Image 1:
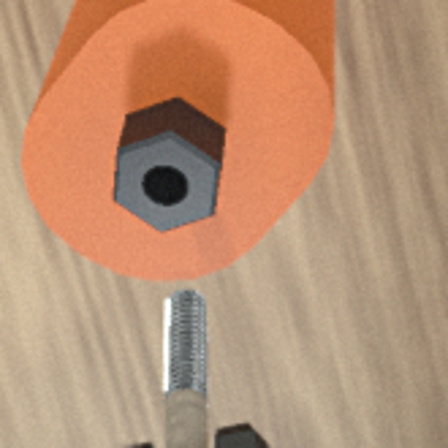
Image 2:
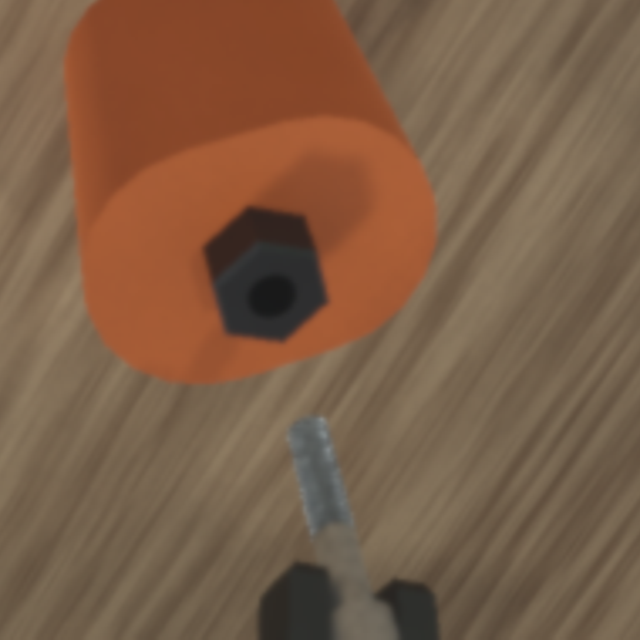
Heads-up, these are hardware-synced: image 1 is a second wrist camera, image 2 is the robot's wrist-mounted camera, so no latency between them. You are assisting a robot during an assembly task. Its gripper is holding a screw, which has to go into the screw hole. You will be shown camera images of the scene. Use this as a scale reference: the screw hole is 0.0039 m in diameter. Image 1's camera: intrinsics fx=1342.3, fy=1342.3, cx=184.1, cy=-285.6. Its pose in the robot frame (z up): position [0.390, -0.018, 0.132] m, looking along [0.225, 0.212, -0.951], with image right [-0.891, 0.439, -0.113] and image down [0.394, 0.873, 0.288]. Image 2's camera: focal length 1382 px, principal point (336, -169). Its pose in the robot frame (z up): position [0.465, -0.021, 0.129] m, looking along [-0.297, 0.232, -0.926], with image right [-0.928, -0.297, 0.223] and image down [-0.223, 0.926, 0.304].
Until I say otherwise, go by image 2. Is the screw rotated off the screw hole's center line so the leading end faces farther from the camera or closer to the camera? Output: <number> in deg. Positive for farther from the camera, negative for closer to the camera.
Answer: -9
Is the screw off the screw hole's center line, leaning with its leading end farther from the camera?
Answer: No
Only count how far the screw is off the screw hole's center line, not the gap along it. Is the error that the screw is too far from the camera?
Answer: Yes
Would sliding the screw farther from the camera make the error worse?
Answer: Yes
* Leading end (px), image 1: (186, 302)
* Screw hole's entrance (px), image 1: (165, 185)
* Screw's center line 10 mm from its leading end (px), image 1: (186, 421)
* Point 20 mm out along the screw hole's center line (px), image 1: (127, 372)
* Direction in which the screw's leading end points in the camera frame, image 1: [0.00, -0.39, 0.92]
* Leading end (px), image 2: (307, 429)
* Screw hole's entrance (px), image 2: (272, 296)
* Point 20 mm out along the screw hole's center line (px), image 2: (328, 490)
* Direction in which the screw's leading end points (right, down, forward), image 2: [-0.22, -0.45, 0.87]
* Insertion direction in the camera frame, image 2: [-0.22, -0.30, 0.93]
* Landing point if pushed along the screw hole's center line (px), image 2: (279, 334)
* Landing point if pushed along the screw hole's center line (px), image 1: (201, 211)
